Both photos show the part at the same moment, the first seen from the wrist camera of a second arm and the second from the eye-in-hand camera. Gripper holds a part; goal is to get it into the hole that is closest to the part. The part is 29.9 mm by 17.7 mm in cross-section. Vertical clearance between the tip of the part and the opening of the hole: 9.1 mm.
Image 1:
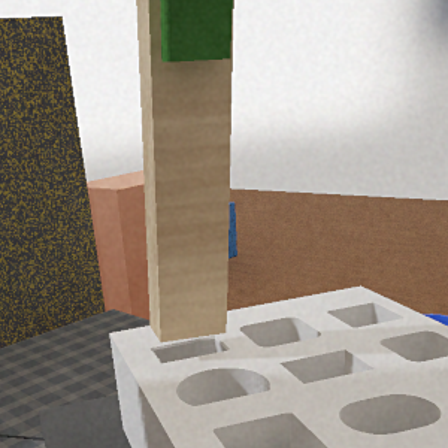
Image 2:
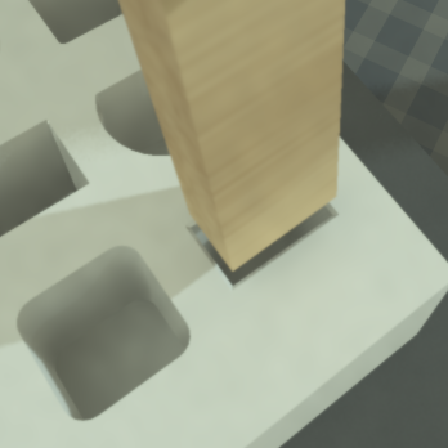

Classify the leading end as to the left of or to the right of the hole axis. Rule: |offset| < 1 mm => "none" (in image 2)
none
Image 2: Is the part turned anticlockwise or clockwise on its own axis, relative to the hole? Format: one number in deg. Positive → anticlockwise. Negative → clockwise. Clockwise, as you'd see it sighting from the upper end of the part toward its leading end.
0
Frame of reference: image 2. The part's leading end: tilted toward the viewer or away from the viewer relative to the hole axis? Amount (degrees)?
1° toward
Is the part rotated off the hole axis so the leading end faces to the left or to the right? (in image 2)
Right
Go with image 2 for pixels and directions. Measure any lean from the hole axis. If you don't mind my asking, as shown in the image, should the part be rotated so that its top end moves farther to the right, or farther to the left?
Its top end should move 5° farther to the right.
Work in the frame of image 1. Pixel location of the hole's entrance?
(189, 348)
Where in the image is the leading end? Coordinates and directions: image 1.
(187, 330)
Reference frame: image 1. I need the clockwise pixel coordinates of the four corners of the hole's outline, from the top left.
(152, 348), (214, 336), (227, 349), (162, 362)
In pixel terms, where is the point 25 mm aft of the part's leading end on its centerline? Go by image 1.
(187, 275)
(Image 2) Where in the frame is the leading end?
(263, 205)
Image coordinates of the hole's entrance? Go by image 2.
(262, 219)
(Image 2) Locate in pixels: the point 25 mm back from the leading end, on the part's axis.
(256, 155)
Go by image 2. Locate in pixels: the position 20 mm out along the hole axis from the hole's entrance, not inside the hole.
(264, 186)
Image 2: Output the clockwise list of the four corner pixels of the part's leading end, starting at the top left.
(189, 213), (291, 144), (336, 196), (232, 271)
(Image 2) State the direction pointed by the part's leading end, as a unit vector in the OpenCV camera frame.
[-0.01, 0.55, 0.84]
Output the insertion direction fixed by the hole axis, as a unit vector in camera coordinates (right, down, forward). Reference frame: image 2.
[-0.09, 0.53, 0.85]
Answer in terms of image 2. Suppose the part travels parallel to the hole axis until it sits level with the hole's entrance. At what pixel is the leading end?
(262, 219)
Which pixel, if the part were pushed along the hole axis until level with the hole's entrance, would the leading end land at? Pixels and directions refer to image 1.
(189, 349)
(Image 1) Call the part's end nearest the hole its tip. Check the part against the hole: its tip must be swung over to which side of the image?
Right
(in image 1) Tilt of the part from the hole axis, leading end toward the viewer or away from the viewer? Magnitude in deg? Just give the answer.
3° away
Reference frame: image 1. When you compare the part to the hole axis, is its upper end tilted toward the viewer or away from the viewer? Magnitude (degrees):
3° toward
